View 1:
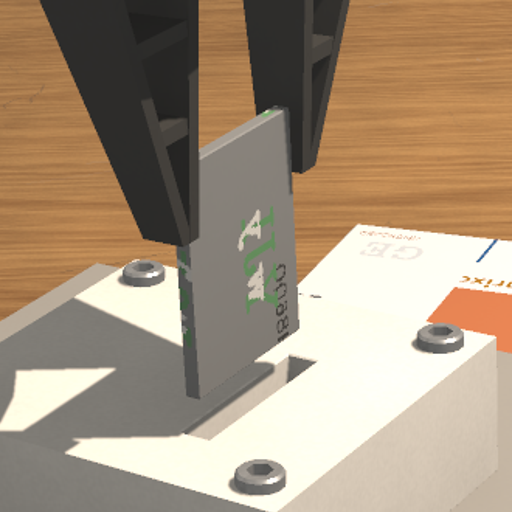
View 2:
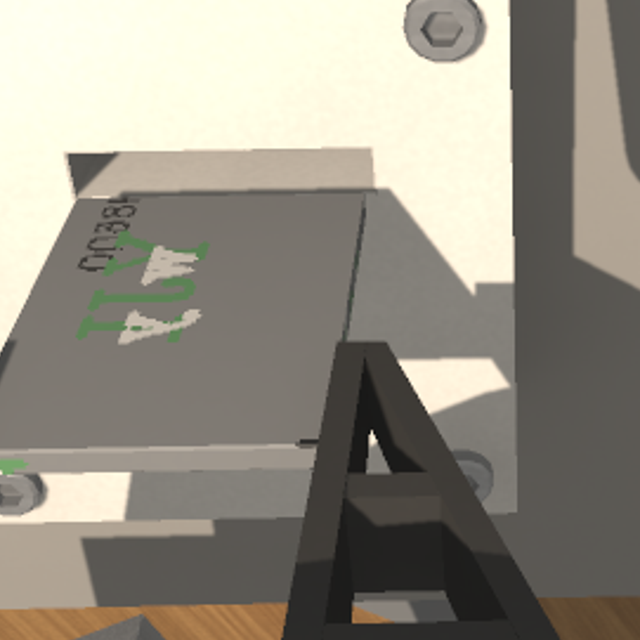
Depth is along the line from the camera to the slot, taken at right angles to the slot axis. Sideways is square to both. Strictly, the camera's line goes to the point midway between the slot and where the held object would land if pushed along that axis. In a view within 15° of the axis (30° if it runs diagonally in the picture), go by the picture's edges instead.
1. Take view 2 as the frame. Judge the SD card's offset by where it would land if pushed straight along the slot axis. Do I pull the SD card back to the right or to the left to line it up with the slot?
left
